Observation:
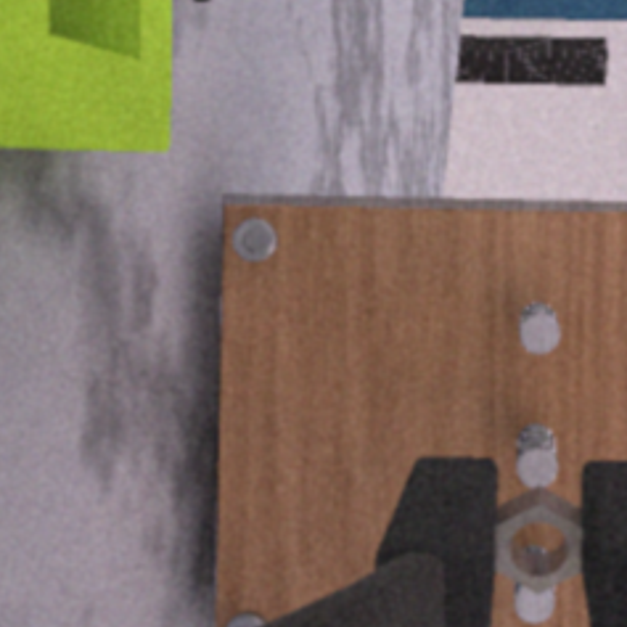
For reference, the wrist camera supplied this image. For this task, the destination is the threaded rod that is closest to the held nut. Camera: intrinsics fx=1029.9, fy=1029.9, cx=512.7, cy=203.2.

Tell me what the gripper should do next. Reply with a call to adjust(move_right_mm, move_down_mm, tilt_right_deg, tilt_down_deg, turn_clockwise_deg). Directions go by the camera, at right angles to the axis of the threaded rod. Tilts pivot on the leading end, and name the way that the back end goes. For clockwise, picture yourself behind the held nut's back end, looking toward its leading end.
adjust(0.1, -0.2, 1, -10, 0)

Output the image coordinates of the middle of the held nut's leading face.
(538, 527)

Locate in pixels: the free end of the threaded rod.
(537, 468)

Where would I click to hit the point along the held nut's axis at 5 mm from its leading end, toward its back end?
(538, 549)

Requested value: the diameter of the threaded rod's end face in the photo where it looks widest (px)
40 px

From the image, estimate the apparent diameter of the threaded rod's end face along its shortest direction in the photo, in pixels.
40 px

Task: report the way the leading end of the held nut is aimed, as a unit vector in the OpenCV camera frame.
[0.03, -0.18, 0.98]

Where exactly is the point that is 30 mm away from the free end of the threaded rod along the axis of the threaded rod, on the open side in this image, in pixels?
(540, 536)

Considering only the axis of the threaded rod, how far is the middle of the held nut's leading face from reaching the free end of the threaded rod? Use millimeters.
Can't tell exactly from nearly end-on: probably 21 to 37 mm. A look from the side would settle it.

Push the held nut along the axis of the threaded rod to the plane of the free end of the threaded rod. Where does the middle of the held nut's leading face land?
(536, 470)

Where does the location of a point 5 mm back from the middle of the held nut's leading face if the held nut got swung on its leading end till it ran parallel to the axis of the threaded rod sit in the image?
(539, 541)

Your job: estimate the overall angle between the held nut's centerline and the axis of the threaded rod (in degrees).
10.5°
